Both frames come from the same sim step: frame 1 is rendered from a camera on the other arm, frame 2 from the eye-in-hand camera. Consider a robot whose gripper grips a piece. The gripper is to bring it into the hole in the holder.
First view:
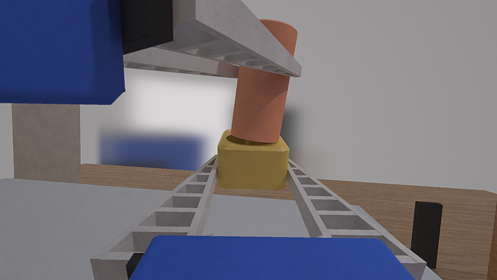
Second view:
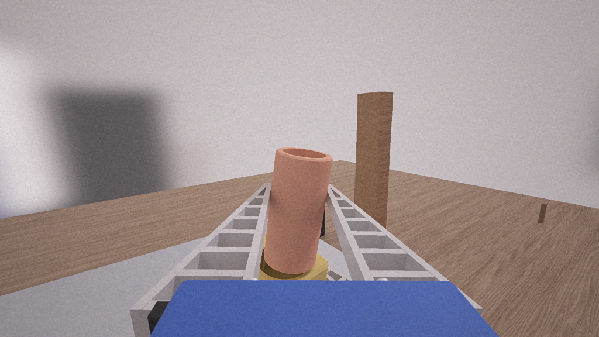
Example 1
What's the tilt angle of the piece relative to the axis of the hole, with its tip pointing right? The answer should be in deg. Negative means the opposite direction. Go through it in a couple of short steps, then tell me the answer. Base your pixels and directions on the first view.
Tip at [254, 136]
50 mm back along its center line: [264, 70]
If it were straight, that would be at [257, 69]
The difference has a component of 7.1 px right
At about 1.37 px/mm, that's 7.1 / 1.37 = 5.2 mm
Its rear end leans asin(5.2 / 50) = 6° that way, so its tip points left
Answer: -6

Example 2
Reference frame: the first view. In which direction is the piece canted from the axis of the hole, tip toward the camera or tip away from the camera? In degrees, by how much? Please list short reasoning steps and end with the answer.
If it were straight, the piece would be seen about 76° from end-on
It's seen about 80° from end-on
Its rear end leans 80 - 76 = 4° away from the camera, so its tip points toward the camera
Answer: 4° toward

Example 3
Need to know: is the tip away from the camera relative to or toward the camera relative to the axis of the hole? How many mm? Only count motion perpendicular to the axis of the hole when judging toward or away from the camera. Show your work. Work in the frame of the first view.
The first view: tip at [254, 136], hole at [250, 138]
The second view: tip at [289, 256], hole at [283, 259]
Let g be the gap along the axis, d the offset away from the first view's camera, and s the offset to the right in the first view
s ≈ 3.6 mm
In the first view it looks 1.7 mm out along the axis: 0.97 g + 0.25 d = 1.7
In the second view it looks 4.5 mm across the axis (right is positive): -0.64 d + 0.77 s = 4.5
Solving: g = 2.4 mm, d = -2.7 mm
Answer: 2.7 mm toward
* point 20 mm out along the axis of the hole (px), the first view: [251, 113]
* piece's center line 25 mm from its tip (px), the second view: [294, 226]
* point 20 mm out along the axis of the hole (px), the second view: [285, 236]
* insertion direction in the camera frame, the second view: [-0.09, 0.93, 0.35]
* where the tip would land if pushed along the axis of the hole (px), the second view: [289, 259]
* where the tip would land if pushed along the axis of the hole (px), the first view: [254, 139]
